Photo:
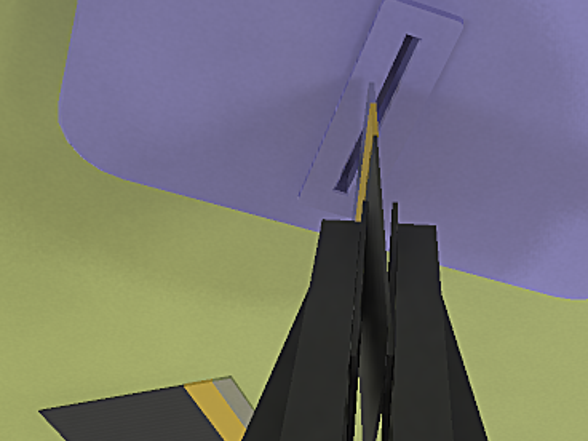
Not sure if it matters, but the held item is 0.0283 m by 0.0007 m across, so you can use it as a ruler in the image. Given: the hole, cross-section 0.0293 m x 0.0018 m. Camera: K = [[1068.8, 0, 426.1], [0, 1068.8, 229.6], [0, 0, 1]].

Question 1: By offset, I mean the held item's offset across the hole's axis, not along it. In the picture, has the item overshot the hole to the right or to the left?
It has overshot to the left.

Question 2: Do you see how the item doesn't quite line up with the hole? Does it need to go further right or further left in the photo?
It needs to go further right.

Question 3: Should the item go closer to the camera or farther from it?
Closer

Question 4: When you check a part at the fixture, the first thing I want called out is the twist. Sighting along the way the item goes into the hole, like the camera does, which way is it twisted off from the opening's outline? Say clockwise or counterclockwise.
counterclockwise

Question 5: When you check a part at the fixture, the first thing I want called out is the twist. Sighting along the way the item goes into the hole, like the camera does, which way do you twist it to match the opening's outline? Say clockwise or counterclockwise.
clockwise

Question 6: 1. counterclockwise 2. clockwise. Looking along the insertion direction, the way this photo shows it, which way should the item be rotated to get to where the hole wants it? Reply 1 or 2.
2

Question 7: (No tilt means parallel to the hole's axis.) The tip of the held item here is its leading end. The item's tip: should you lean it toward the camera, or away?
away

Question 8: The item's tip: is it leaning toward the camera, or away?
toward

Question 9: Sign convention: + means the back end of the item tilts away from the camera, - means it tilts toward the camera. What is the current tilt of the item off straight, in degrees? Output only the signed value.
+2

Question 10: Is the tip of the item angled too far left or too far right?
Too far left

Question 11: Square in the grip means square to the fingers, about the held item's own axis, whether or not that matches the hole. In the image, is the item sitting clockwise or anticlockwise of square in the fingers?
clockwise

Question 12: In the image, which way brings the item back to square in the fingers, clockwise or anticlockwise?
anticlockwise
